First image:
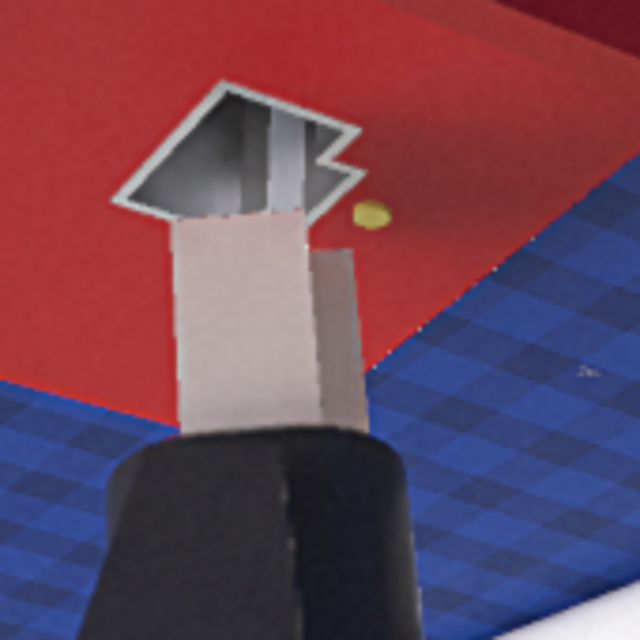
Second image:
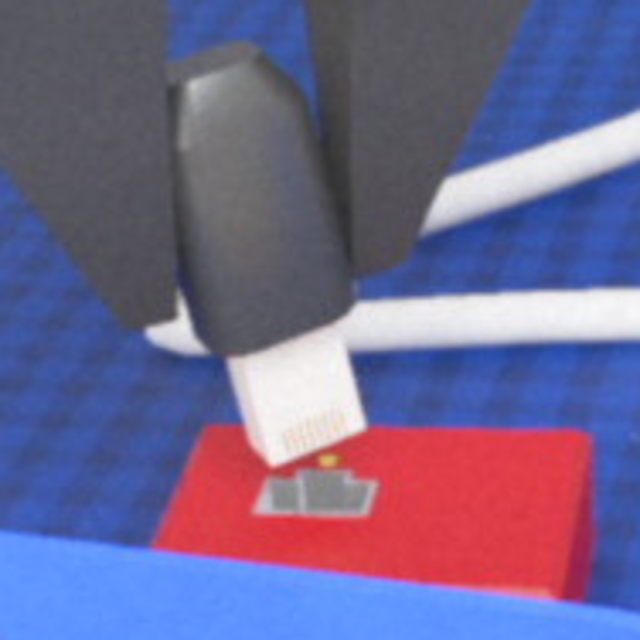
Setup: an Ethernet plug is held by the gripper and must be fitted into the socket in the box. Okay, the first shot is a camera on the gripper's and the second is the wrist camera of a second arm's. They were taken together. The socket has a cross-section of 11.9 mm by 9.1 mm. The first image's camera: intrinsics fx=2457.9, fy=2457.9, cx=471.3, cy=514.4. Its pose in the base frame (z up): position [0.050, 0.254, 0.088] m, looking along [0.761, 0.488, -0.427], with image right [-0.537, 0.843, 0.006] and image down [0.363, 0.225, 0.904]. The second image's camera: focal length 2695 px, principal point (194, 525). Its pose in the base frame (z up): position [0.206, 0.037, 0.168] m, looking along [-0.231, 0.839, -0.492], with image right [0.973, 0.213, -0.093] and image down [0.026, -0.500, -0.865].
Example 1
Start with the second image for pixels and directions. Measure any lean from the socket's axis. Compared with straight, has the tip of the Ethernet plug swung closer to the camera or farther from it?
closer
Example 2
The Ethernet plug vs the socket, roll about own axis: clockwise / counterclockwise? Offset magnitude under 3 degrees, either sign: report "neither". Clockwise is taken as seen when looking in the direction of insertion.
Counterclockwise
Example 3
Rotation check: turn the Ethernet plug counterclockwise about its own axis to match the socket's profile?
No
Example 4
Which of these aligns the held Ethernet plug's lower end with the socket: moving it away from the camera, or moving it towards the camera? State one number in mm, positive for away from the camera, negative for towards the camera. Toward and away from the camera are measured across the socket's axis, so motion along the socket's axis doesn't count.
-0.9
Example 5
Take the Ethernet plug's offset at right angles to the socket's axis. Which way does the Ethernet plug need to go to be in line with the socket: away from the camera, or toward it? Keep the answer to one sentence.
It needs to go toward the camera.
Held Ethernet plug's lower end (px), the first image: (246, 284)
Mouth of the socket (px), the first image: (233, 165)
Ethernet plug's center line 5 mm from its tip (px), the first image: (251, 362)
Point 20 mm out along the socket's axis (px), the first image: (218, 508)
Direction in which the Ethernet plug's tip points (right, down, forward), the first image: [-0.10, -0.83, 0.55]
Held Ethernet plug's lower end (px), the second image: (308, 438)
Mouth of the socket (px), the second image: (315, 497)
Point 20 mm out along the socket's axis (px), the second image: (302, 341)
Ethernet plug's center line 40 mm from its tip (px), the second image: (220, 114)
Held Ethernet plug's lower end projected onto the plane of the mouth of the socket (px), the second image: (312, 493)
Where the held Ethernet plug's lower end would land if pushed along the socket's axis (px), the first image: (251, 166)
